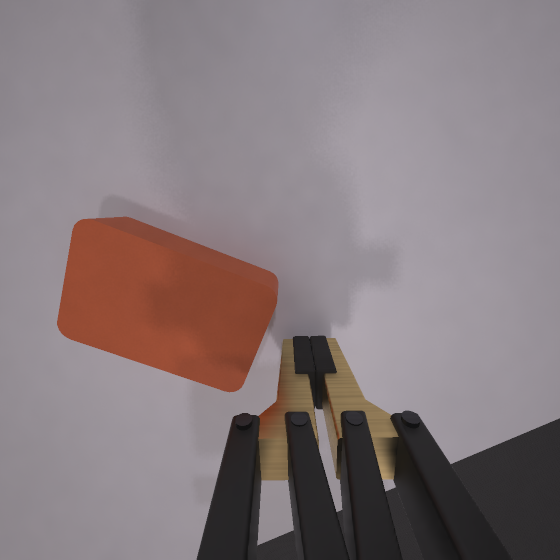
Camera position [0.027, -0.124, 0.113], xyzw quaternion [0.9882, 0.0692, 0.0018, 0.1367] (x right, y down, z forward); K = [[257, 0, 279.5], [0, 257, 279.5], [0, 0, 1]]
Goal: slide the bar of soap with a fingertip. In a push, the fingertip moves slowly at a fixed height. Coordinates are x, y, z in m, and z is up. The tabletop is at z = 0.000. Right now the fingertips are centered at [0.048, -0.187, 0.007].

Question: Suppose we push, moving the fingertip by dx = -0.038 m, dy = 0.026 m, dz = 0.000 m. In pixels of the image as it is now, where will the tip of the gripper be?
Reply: [233, 289]

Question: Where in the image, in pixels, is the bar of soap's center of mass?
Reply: [176, 303]

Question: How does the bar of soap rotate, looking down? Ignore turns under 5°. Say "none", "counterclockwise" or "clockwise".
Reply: counterclockwise

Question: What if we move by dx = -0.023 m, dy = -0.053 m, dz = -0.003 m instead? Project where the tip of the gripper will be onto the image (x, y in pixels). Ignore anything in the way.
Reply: [249, 431]

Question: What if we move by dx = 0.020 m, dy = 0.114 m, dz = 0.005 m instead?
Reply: [429, 65]

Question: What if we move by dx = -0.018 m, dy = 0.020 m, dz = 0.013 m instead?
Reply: [276, 321]
